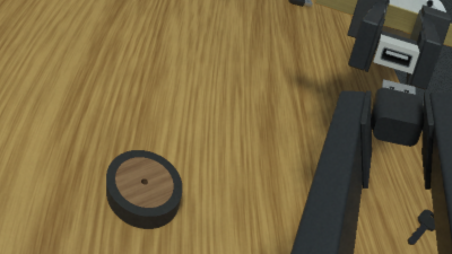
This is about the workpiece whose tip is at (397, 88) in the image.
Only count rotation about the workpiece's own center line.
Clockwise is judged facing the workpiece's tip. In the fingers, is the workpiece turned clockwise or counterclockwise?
Counterclockwise
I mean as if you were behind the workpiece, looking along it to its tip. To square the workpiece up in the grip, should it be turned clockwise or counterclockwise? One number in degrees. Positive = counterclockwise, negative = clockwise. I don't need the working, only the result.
14
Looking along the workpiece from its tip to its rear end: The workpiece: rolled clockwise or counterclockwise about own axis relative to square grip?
Counterclockwise
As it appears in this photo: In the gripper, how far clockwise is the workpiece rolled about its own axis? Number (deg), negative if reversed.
14
